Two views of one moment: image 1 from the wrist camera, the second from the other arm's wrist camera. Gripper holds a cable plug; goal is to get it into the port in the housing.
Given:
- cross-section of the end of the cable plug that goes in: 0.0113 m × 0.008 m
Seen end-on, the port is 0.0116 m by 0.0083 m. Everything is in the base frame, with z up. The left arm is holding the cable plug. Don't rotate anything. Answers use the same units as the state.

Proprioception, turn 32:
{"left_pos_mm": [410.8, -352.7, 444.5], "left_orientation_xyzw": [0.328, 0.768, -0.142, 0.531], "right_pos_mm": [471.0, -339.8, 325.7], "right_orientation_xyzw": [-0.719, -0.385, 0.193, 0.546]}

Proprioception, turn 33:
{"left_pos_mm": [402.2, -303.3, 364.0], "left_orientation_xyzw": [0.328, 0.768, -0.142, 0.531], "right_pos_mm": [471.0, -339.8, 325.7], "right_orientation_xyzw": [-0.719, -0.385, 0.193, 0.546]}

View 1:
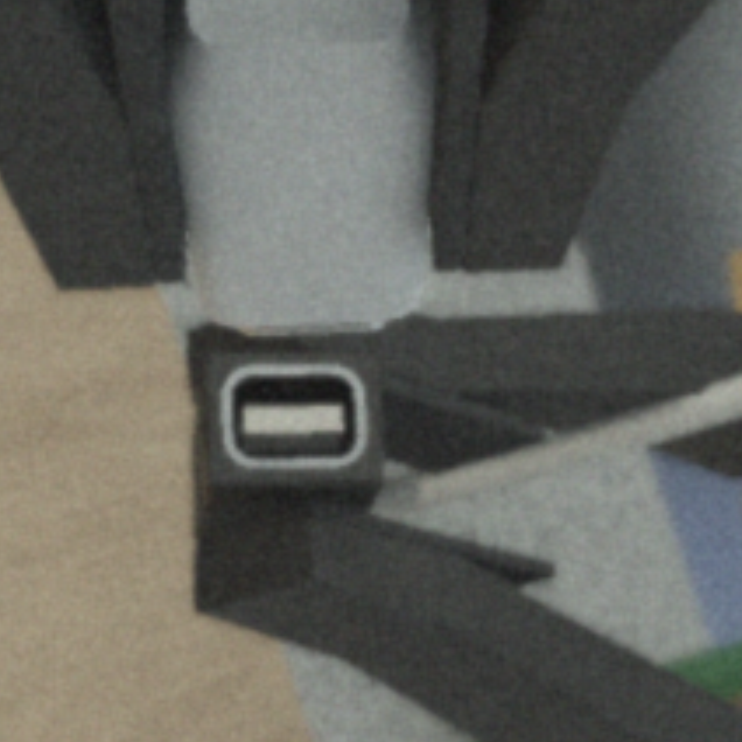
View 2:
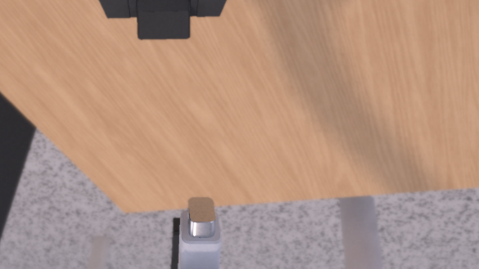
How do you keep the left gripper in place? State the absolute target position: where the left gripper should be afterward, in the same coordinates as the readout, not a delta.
[402.2, -303.3, 364.0]
